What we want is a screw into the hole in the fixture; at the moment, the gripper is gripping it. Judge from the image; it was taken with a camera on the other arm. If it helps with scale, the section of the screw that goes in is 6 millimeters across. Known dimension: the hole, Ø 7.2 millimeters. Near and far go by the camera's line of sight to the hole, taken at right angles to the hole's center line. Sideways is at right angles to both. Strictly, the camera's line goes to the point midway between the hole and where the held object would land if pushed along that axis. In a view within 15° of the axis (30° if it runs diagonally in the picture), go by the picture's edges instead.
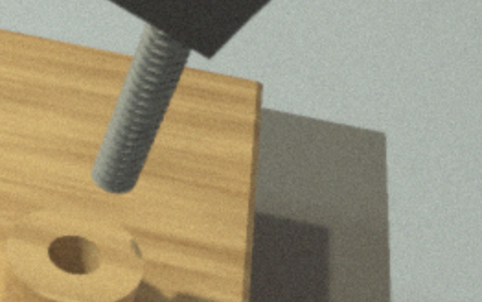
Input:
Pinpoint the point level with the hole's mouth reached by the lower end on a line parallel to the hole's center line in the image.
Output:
(95, 233)
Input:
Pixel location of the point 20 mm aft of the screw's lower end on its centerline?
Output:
(162, 53)
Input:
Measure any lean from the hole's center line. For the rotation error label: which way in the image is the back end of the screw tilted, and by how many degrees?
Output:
Right, 2.8°
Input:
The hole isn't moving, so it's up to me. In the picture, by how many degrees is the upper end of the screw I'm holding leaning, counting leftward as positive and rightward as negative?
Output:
-2.8°
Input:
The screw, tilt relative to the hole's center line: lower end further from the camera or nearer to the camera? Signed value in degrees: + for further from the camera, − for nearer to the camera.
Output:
0.3
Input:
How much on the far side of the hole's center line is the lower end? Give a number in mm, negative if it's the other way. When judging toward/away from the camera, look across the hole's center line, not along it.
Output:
5.0
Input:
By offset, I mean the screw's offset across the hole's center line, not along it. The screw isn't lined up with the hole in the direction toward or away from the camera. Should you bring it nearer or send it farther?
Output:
Nearer
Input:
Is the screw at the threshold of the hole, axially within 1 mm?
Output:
No
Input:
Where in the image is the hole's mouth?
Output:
(75, 254)
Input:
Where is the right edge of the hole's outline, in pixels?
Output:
(101, 262)
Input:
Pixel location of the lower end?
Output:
(113, 179)
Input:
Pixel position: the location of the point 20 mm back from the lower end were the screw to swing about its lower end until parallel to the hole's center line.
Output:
(154, 50)
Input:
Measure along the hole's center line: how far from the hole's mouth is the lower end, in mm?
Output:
9.8 mm
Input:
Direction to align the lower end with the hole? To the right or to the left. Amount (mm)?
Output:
Left, 1.7 mm
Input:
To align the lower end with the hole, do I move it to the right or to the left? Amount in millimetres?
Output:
Left, 1.7 mm
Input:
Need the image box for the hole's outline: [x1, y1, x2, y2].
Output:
[47, 235, 102, 274]
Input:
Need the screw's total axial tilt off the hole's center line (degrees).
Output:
2.8°
